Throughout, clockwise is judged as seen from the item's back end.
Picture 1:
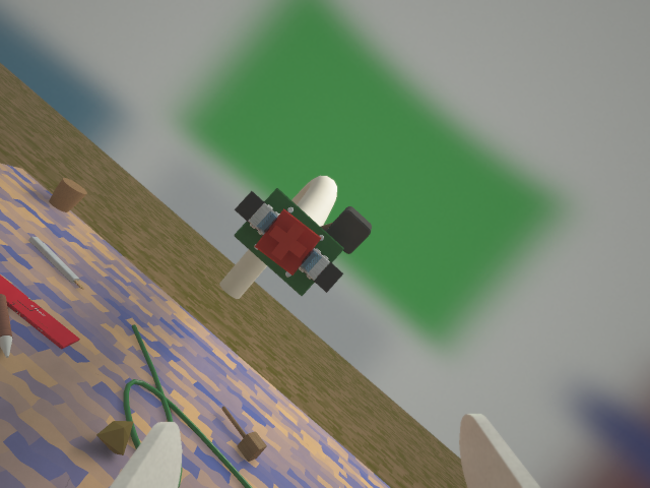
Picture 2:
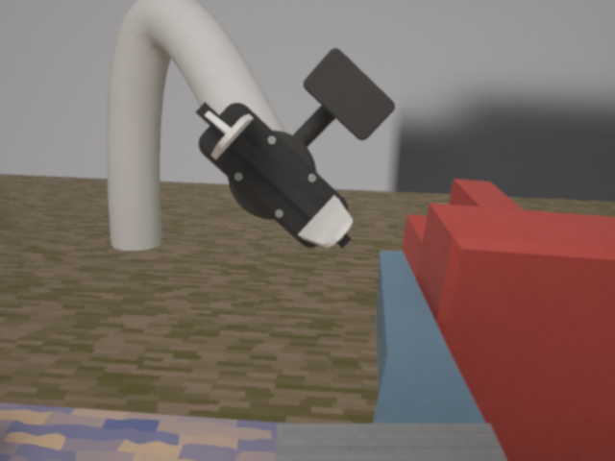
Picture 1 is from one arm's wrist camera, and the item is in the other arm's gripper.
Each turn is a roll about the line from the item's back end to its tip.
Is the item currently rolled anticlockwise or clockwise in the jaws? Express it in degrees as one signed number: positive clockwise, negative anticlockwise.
+5

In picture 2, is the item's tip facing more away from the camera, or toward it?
away
